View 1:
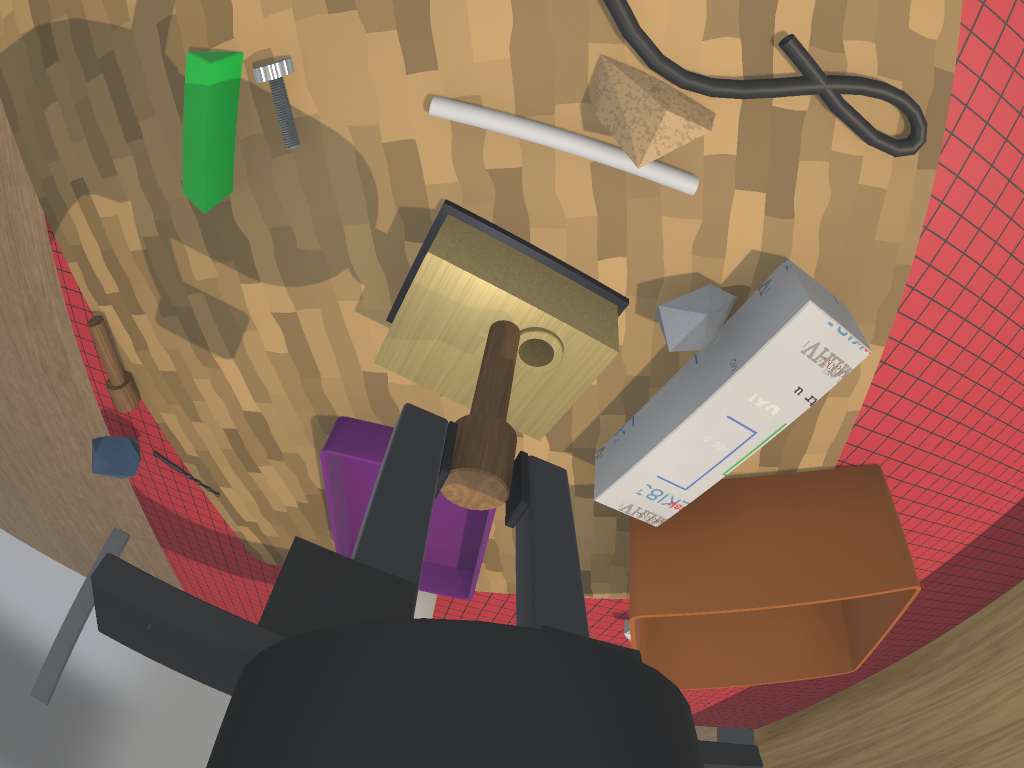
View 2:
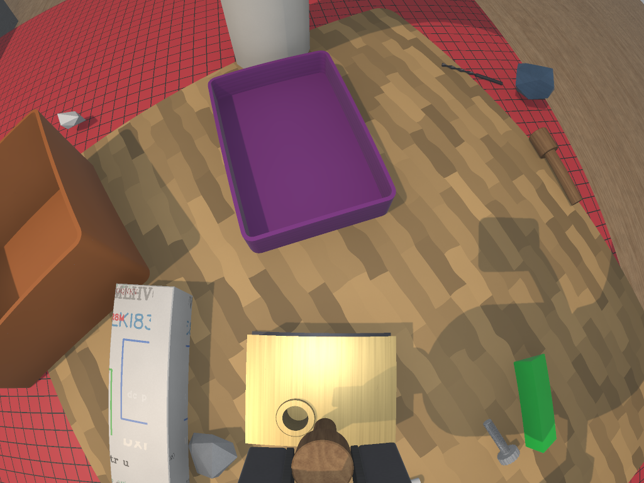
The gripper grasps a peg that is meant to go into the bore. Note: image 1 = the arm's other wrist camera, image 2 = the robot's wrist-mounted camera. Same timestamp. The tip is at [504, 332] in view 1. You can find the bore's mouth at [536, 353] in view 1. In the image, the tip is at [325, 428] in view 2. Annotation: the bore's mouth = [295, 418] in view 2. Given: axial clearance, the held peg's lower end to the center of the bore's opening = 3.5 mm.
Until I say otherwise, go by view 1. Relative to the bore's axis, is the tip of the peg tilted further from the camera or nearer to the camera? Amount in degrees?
nearer, 1.9 degrees
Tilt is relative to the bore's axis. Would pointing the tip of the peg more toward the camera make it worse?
Yes
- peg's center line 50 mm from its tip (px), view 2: [323, 455]
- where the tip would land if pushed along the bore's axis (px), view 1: [506, 326]
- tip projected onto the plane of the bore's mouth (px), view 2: [324, 427]
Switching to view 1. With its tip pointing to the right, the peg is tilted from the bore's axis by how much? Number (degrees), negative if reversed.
-1.0
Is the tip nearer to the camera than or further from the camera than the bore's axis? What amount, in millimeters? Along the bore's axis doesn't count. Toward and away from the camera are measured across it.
nearer, 8.9 mm
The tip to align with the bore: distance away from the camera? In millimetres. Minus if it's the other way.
8.9
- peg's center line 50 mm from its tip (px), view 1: [482, 446]
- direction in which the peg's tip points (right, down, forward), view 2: [0.02, 0.32, 0.95]
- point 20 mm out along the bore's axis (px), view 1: [530, 391]
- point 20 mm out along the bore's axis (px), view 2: [292, 426]
